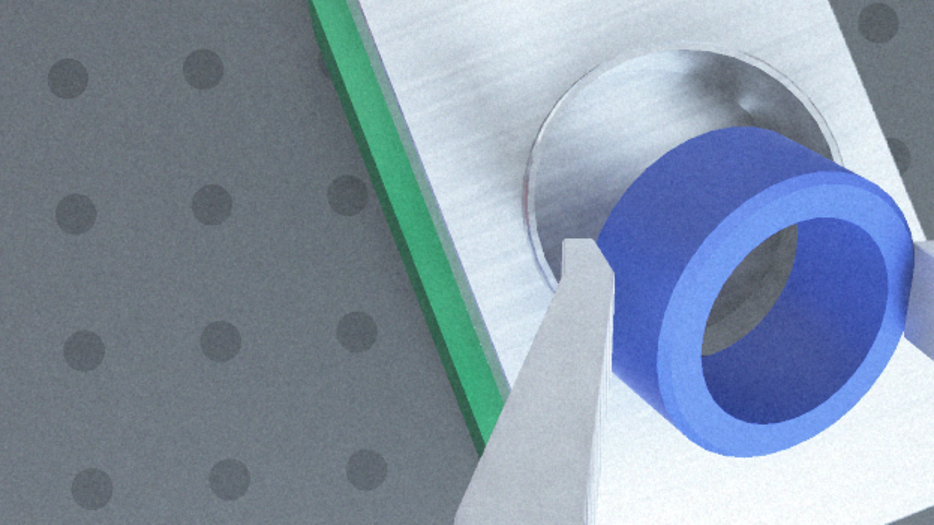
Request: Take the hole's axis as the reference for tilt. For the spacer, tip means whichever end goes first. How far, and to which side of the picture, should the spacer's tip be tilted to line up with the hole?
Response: 23° to the right
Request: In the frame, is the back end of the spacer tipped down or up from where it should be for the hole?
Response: down
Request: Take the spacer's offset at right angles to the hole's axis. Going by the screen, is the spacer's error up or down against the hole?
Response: The error is down on the screen.
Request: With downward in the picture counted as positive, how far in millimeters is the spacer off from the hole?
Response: +8.5 mm
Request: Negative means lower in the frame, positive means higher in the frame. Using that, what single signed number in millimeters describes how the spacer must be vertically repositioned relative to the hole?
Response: +8.5 mm
